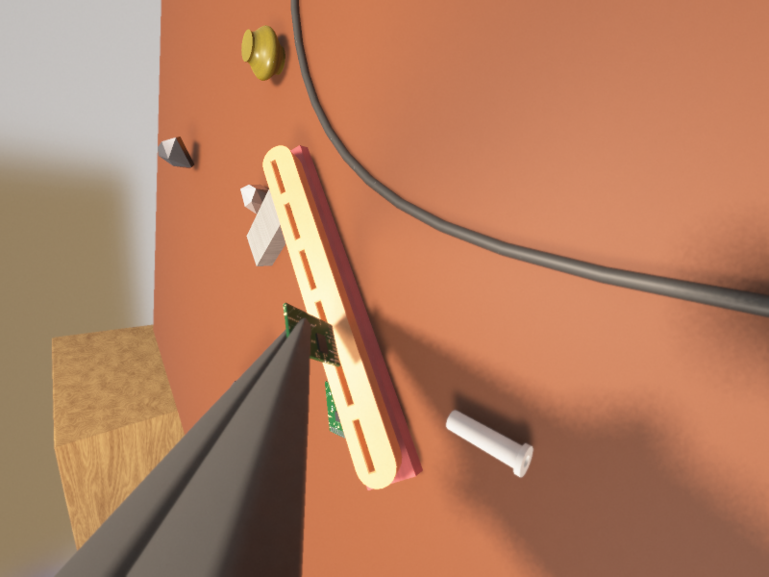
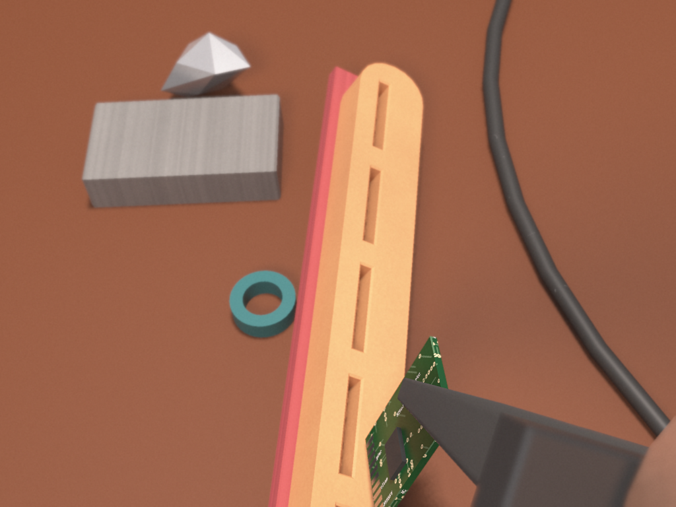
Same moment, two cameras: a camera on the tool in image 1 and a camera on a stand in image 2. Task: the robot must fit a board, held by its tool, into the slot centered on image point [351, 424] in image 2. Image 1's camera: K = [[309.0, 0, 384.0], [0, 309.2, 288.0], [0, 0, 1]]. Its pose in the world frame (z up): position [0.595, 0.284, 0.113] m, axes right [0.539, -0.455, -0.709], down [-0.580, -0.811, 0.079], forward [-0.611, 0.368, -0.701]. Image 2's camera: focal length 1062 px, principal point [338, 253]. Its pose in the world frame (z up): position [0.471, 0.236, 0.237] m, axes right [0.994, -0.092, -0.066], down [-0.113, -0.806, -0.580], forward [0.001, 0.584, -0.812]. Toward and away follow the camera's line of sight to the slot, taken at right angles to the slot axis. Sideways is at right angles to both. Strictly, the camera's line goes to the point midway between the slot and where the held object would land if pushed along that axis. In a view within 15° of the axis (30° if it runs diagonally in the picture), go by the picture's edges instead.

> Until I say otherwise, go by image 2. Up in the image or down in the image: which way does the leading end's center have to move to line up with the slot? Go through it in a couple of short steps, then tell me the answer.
Leading end at [373, 481], slot at [351, 424]
Gap along the axis ≈ 5.0 mm
Pushed straight in, it lands at [362, 488]
Its miss has a component of 58.8 px down in the image
Scale that way ≈ 4.64 px/mm
Offset = 58.8 / 4.64 = 12.7 mm
Answer: Up

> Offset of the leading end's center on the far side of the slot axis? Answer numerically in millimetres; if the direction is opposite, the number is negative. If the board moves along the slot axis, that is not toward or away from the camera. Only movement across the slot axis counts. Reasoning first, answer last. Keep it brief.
Image 2: leading end at [373, 481], slot at [351, 424]
Image 1: leading end at [335, 345], slot at [324, 322]
Let g be the gap along the axis, d the offset away from image 2's camera, and s the offset downward in image 2
s ≈ 12.7 mm
In image 2 it looks -3.2 mm out along the axis: 0.59 g + 0.81 d - 0.04 s = -3.2
In image 1 it looks 10.5 mm across the axis (down is positive): -0.95 d + 0.3 s = 10.5
Solving: g = 5.1 mm, d = -7.0 mm
Answer: -7.0

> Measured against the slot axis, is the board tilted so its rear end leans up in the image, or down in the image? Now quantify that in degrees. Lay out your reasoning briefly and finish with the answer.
Leading end at [373, 481]
30 mm back along its center line: [435, 387]
If it were straight, that would be at [451, 432]
The difference has a component of 45.4 px up in the image
At about 5.25 px/mm, that's 45.4 / 5.25 = 8.6 mm
Its rear end leans asin(8.6 / 30) = 17° that way, so its leading end points down in the image
Answer: 17° up

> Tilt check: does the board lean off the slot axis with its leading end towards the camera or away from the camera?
Towards

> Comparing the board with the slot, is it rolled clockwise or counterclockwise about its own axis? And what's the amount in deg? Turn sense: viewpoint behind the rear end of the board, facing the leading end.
3° counterclockwise
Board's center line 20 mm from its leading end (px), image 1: [308, 334]
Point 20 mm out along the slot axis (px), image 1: [304, 320]
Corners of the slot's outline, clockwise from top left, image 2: [350, 375], [362, 379], [352, 476], [340, 472]
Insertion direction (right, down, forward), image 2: [-0.47, 0.47, 0.75]
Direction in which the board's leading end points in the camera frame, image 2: [-0.38, 0.73, 0.57]
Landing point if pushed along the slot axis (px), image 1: [339, 345]
